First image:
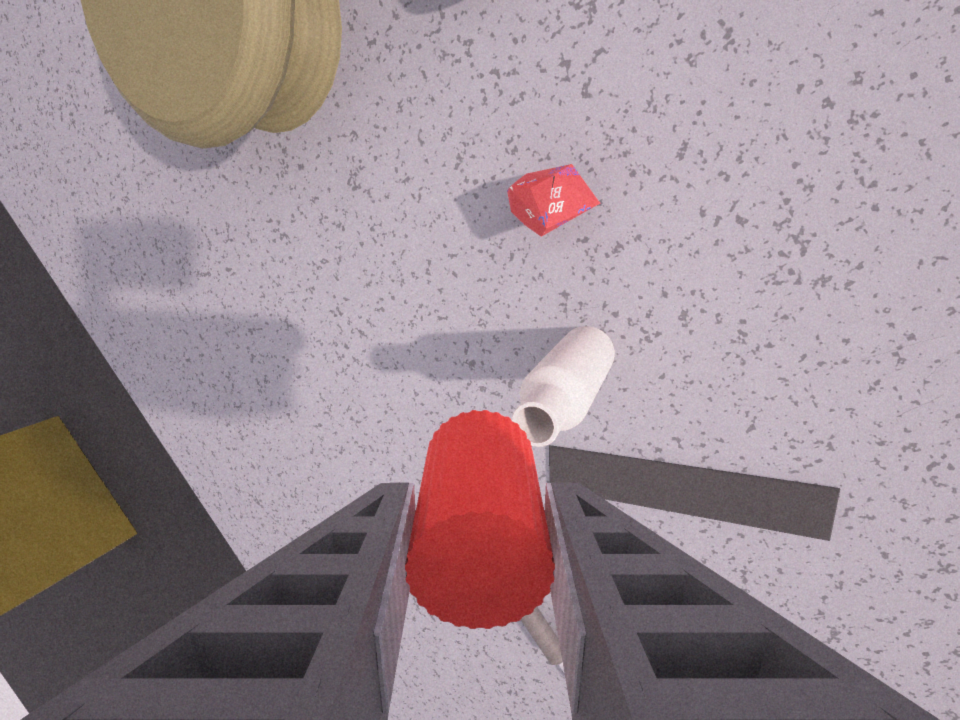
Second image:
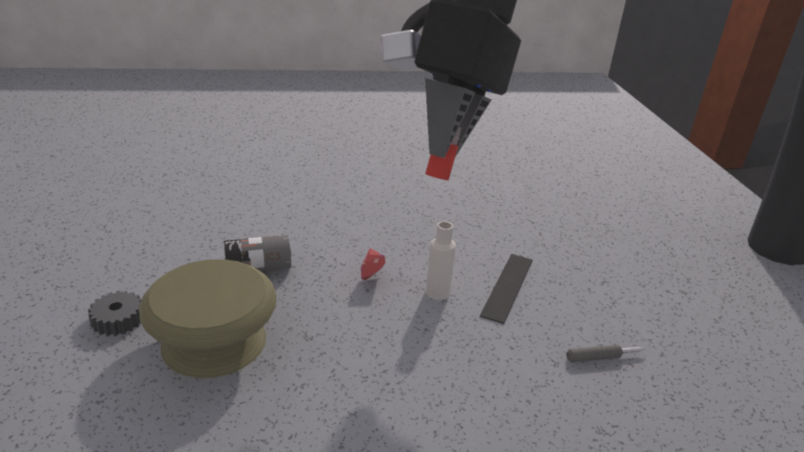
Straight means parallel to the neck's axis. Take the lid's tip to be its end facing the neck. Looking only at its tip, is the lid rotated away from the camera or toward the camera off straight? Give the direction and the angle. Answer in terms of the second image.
Toward the camera, 22°
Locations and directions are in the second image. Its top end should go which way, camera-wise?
Toward the camera.
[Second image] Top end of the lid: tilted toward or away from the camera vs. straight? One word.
away
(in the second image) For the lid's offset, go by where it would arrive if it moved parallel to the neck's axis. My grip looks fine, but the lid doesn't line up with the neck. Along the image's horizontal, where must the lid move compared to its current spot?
To the right of it.
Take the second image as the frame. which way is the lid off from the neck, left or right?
left
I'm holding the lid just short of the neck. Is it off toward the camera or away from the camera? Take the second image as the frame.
It's off away from the camera.
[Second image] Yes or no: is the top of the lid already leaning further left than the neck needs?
no
